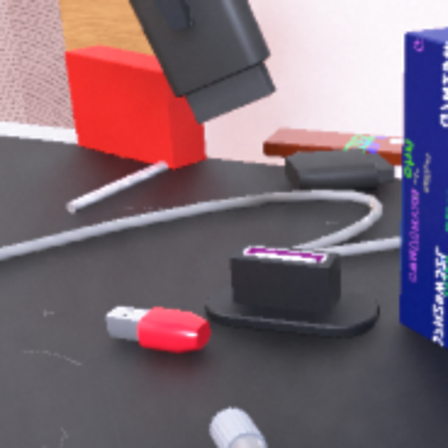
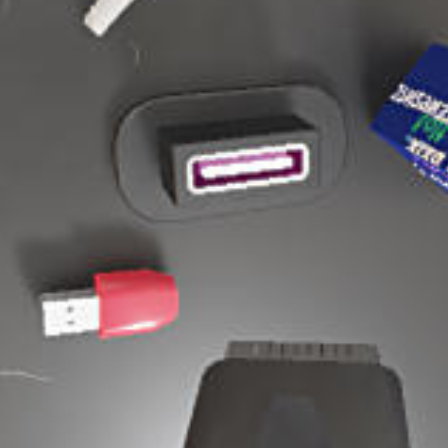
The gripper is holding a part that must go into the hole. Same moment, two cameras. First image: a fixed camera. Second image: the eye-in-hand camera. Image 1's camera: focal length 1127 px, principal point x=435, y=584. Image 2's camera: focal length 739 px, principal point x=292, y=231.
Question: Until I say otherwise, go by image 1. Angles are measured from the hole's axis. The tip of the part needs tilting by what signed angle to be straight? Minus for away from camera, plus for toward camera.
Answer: -6.5°
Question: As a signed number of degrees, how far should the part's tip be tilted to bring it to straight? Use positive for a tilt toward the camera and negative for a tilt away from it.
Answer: -6.5°
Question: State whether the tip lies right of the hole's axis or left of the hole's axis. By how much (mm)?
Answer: Left, 12.0 mm
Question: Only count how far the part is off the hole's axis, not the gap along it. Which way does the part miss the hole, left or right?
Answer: left
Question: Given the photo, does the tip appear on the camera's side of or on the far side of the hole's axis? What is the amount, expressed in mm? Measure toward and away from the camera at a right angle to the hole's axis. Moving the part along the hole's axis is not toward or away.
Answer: Camera's side, 14.1 mm
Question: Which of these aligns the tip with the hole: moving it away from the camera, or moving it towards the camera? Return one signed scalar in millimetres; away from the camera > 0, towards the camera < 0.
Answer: 14.1
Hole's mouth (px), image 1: x=285, y=254
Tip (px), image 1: x=237, y=107
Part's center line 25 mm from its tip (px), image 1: x=195, y=16
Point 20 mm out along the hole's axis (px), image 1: x=282, y=191
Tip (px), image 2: x=302, y=356
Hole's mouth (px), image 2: x=249, y=168
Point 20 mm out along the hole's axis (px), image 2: x=281, y=198
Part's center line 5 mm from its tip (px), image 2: x=301, y=374
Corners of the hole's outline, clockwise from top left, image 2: x=191, y=161, x=303, y=147, x=303, y=174, x=193, y=189
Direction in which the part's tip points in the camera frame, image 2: [0.05, -0.42, 0.91]
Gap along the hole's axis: 47.8 mm
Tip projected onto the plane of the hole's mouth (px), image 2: x=222, y=245
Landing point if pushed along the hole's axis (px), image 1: x=247, y=270
